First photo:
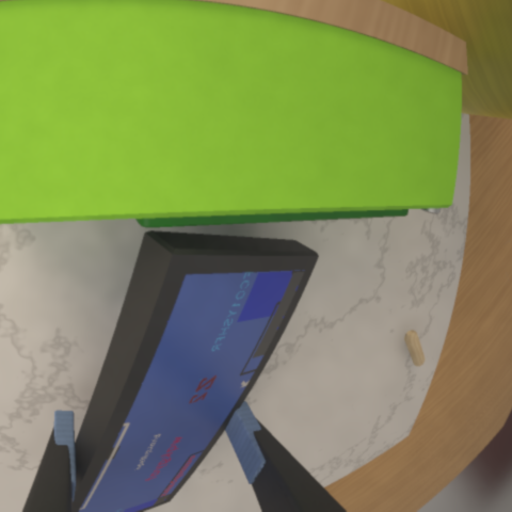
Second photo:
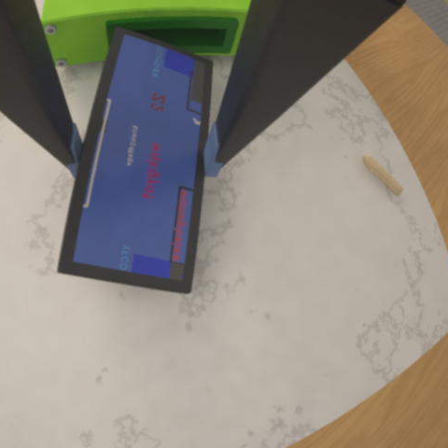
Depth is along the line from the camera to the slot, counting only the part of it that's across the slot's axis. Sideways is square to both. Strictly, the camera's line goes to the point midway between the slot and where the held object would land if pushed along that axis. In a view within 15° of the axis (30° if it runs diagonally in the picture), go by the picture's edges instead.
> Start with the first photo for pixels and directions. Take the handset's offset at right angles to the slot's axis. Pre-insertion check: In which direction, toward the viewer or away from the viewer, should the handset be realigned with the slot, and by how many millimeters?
Away from the viewer, 3.8 mm
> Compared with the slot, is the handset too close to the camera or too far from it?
Too close
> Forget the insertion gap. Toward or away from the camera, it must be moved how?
Away from the camera
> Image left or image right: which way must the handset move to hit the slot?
Image right
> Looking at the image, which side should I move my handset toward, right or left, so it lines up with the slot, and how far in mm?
Right, 5.3 mm
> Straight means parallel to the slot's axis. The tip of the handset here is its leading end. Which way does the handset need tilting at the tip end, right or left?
Left
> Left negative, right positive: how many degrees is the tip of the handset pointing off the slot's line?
13°
